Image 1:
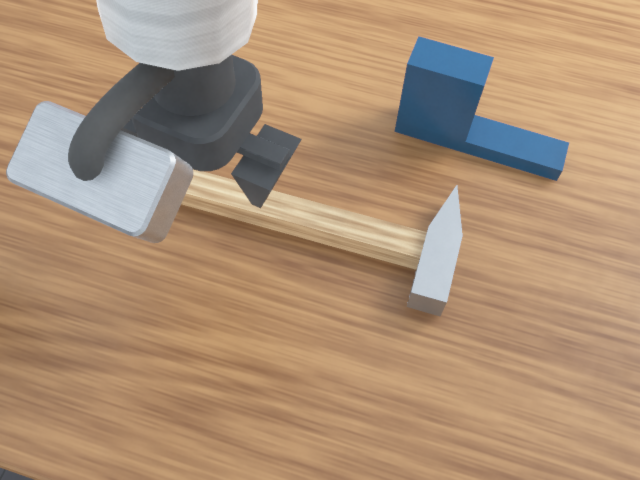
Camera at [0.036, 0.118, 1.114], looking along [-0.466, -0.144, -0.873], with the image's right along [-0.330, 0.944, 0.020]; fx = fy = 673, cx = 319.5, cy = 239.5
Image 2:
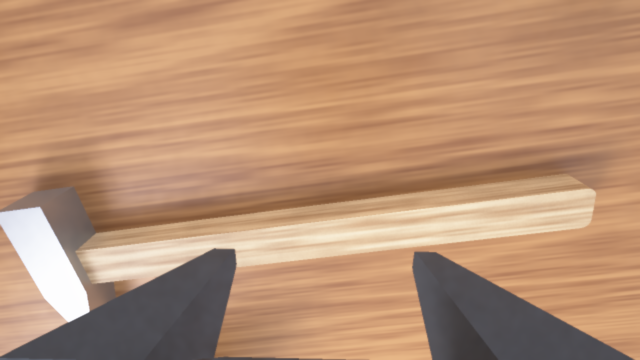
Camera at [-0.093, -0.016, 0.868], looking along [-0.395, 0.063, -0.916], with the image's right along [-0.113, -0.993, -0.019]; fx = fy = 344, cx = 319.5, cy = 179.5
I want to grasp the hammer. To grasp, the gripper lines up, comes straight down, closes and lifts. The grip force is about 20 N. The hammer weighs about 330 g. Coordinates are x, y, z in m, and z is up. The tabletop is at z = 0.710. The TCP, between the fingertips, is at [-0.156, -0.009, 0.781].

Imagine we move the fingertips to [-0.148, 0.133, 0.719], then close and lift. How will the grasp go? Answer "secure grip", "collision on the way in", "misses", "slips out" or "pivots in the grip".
secure grip

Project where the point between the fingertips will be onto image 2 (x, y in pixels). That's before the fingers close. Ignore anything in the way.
[34, 191]

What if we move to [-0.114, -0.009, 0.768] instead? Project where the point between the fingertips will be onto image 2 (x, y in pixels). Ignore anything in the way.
[308, 110]

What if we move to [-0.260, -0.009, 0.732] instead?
[345, 357]

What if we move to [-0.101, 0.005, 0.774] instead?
[252, 74]

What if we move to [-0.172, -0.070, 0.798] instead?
[559, 324]

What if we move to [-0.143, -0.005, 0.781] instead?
[308, 221]
